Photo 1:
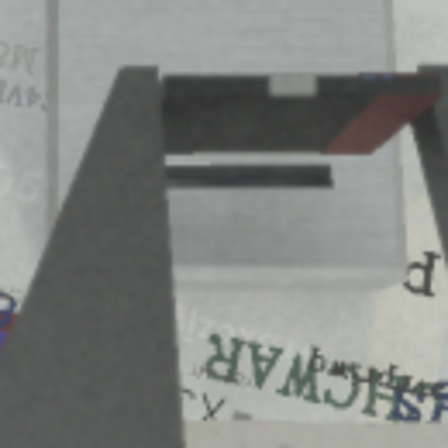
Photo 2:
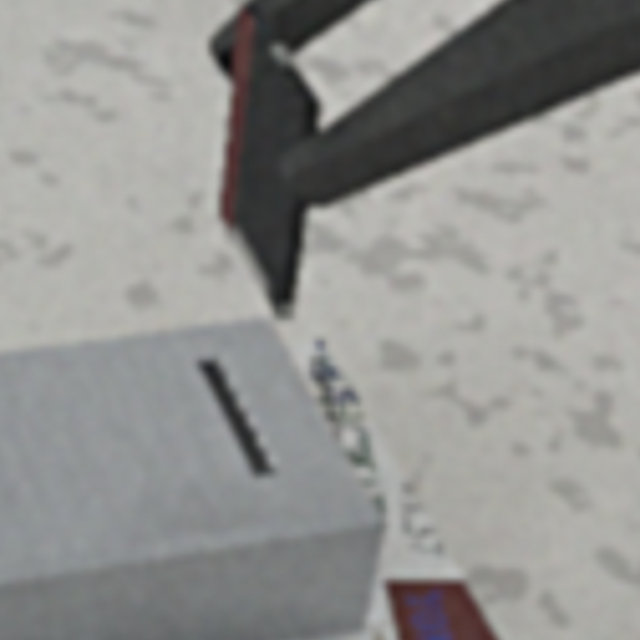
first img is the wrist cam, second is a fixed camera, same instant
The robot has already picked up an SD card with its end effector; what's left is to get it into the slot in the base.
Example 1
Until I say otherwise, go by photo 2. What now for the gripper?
It's lined up and straight, so slide it straight in.
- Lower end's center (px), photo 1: (258, 145)
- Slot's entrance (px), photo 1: (231, 176)
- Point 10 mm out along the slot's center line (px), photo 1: (240, 164)
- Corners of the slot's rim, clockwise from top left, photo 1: (131, 164), (331, 163), (332, 188), (131, 188)
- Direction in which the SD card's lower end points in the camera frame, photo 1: [0.03, 0.24, 0.97]
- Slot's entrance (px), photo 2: (235, 414)
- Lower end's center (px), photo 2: (254, 266)
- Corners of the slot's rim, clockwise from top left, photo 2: (196, 360), (217, 357), (277, 472), (255, 475)
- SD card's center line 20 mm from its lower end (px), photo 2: (269, 135)
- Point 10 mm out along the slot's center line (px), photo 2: (242, 357)
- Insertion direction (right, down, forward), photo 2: [-0.03, 0.79, 0.62]
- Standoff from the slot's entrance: 24.8 mm
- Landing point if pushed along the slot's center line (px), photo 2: (236, 412)
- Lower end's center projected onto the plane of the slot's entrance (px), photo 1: (234, 177)
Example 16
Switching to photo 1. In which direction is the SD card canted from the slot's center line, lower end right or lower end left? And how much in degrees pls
0°
